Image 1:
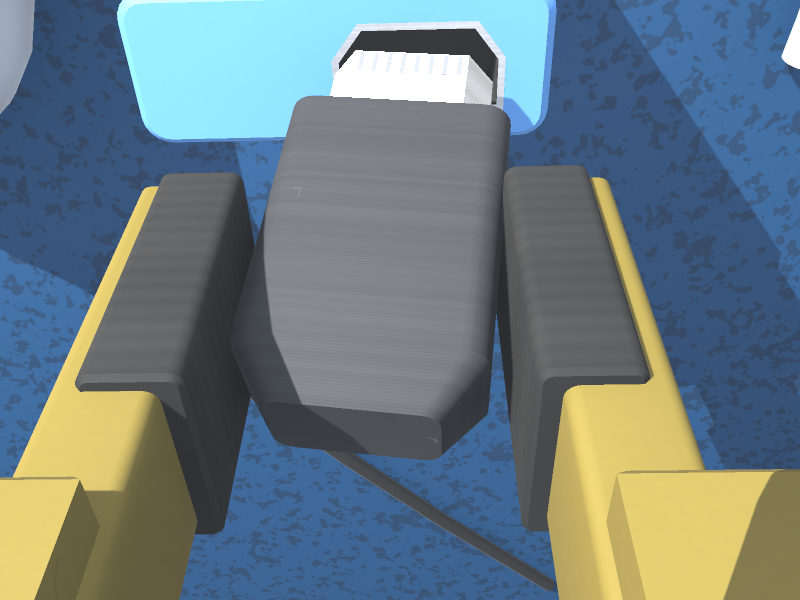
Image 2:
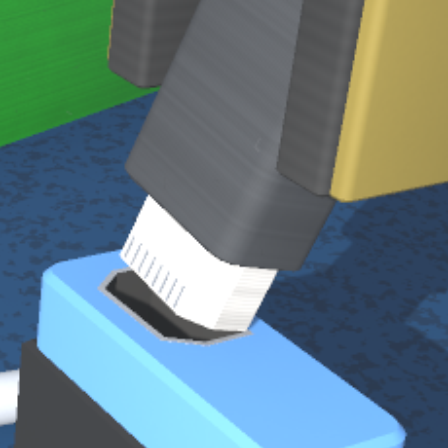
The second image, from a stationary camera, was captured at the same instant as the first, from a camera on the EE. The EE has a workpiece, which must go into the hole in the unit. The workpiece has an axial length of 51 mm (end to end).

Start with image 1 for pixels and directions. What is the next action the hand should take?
Tilt the workpiece's tail end 7 degrees right and 17 degrees toward the camera, pivoting on its tip. Shift the workpiece 0.7 mm right and 0.7 mm toward the camera. Then slide it straight in.
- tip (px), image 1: [413, 83]
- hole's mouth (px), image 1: [418, 69]
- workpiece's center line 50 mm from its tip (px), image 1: [354, 426]
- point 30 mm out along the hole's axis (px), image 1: [420, 189]
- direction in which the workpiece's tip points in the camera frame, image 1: [0.13, -0.83, 0.55]
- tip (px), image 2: [175, 288]
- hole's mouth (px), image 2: [166, 304]
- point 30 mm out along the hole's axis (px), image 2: [192, 101]
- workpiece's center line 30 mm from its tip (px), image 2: [270, 94]
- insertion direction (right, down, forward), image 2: [-0.08, 0.87, 0.48]
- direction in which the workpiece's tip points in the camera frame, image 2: [-0.38, 0.83, 0.41]
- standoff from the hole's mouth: 2.8 mm
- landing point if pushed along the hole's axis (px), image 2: [172, 306]
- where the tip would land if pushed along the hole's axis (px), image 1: [413, 73]
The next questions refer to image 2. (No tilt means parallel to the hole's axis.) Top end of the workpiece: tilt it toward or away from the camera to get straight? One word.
toward
